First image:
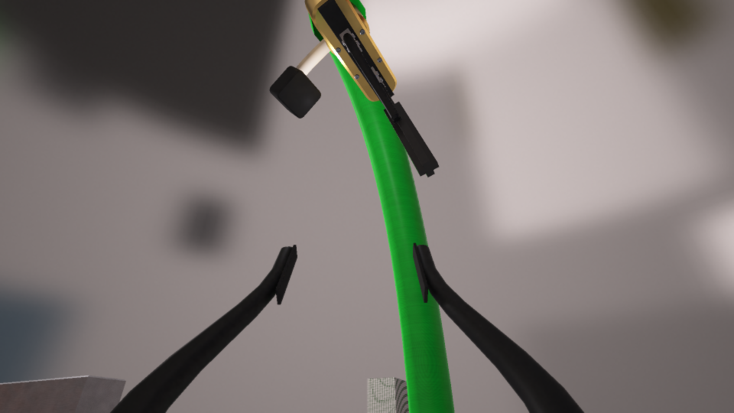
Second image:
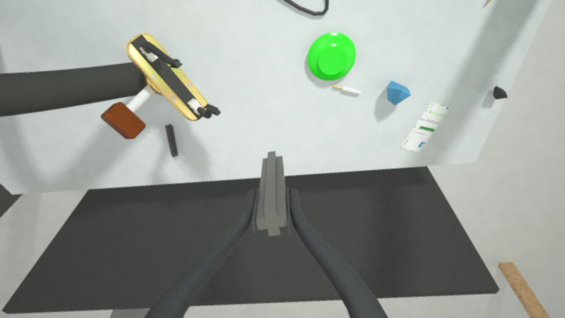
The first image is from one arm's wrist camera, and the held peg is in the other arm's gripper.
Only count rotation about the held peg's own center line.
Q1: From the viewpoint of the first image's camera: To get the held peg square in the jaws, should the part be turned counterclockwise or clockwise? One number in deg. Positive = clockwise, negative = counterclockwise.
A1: -8
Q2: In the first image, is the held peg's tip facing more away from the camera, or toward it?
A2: Toward
